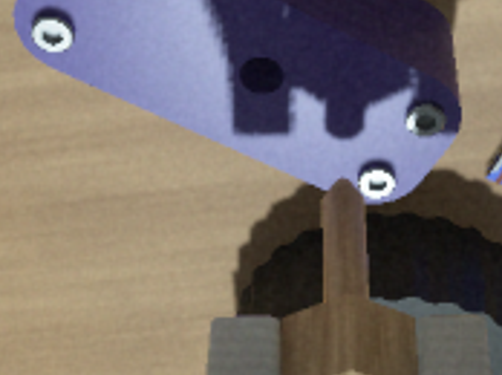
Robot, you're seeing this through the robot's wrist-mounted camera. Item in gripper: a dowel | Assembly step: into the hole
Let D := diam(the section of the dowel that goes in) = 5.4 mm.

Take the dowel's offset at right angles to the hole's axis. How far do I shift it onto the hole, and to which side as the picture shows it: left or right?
10.7 mm to the left
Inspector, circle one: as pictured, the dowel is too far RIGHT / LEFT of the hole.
Right
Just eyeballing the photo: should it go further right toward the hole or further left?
It should go further left.
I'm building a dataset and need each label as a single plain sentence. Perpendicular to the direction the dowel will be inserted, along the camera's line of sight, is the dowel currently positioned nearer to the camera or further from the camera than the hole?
It is positioned further from the camera.
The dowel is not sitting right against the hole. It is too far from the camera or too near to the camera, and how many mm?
Too far from the camera, by 11.7 mm.
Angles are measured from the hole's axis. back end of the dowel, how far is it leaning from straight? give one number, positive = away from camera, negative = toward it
+5°
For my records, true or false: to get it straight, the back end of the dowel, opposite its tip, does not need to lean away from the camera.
True
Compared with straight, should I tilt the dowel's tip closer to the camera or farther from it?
Farther from the camera.
